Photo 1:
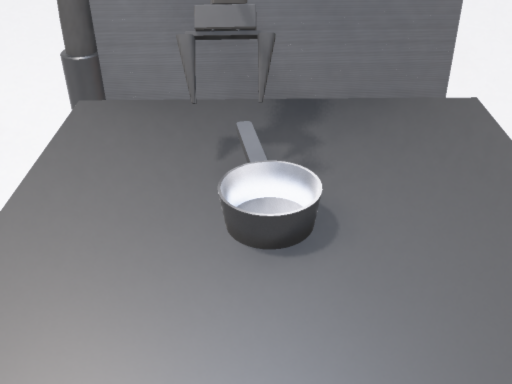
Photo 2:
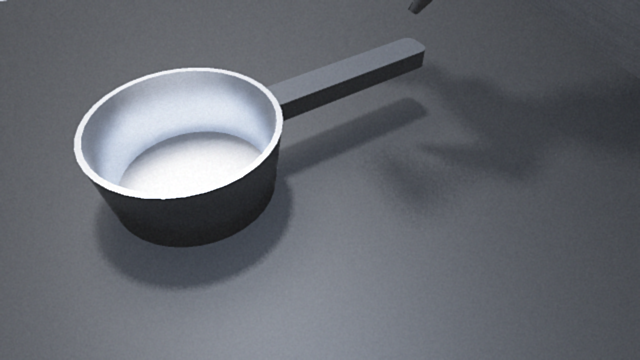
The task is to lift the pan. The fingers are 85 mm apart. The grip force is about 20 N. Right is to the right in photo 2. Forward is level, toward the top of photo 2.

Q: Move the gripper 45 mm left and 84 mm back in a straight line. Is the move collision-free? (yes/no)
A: yes
